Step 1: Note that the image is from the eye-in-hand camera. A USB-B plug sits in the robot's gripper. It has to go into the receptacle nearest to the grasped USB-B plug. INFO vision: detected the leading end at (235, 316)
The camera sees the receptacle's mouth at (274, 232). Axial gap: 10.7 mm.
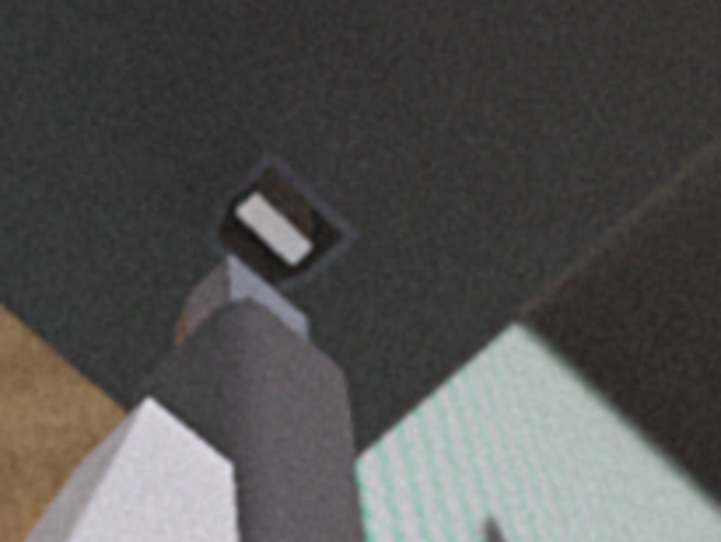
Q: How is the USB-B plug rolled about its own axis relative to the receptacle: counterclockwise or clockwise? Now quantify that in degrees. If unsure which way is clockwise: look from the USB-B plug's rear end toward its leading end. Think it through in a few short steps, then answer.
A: Across its leading end, its midline runs from (197, 284) to (273, 346)
Matched to the receptacle, that would run from (198, 283) to (272, 347)
So it's rolled about 2° counterclockwise
Answer: counterclockwise, 2°
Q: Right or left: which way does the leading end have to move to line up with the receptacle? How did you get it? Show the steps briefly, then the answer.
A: Leading end at (235, 316), receptacle at (274, 232)
Gap along the axis ≈ 10.7 mm
Pushed straight in, it lands at (239, 264)
Its miss has a component of 32.3 px left
Scale that way ≈ 12.13 px/mm
Offset = 32.3 / 12.13 = 2.7 mm
Answer: right
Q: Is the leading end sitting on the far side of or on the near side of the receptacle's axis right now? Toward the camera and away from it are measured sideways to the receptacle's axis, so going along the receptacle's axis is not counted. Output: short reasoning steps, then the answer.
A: Leading end at (235, 316), receptacle at (274, 232)
Gap along the axis ≈ 10.7 mm
Pushed straight in, it lands at (239, 264)
Its miss has a component of 34.5 px to the far side
Scale that way ≈ 11.28 px/mm
Offset = 34.5 / 11.28 = 3.1 mm
Answer: far side
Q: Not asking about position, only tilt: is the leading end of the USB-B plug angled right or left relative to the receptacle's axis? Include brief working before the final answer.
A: Leading end at (235, 316)
30 mm back along its center line: (243, 527)
If it were straight, that would be at (219, 506)
The difference has a component of 25.7 px right
At about 15.91 px/mm, that's 25.7 / 15.91 = 1.6 mm
Its rear end leans asin(1.6 / 30) = 3° that way, so its leading end points left
Answer: left
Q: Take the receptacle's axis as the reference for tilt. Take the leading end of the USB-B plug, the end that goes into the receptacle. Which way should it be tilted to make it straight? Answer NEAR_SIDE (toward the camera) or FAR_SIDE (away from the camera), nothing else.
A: FAR_SIDE
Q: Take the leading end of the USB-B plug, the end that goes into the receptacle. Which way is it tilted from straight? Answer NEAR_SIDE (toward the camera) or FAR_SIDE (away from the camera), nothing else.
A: NEAR_SIDE
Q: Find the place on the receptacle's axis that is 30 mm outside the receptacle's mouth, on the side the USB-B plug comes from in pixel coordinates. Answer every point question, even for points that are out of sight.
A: (267, 391)
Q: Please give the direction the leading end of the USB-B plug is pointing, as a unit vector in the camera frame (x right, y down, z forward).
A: [-0.11, -0.52, 0.85]
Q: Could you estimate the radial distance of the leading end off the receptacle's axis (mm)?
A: 4.1 mm
